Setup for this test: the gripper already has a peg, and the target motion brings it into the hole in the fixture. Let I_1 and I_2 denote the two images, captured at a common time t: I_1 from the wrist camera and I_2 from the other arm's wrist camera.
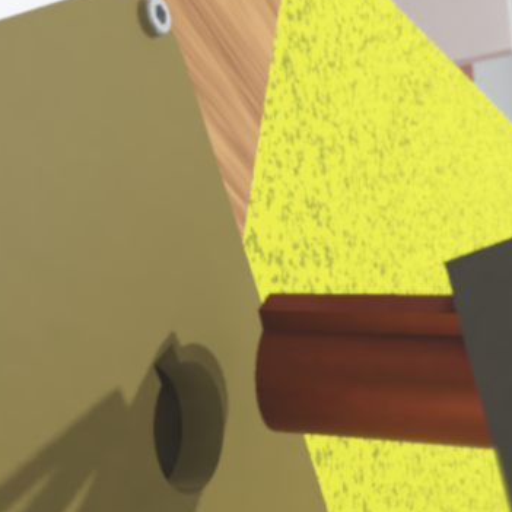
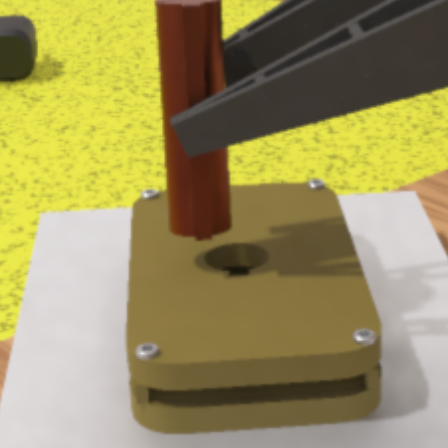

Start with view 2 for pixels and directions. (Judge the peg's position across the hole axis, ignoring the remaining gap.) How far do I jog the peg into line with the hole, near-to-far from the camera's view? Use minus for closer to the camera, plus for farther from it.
+2.7 mm
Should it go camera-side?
No.
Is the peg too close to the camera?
Yes.
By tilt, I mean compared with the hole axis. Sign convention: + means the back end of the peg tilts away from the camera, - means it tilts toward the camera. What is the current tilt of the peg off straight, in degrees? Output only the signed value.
+6
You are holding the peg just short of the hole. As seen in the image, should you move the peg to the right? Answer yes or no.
Yes
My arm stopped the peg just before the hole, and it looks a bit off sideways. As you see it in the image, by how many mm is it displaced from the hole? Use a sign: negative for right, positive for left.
+9.6 mm
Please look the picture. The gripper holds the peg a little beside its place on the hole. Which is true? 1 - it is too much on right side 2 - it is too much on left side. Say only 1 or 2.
2
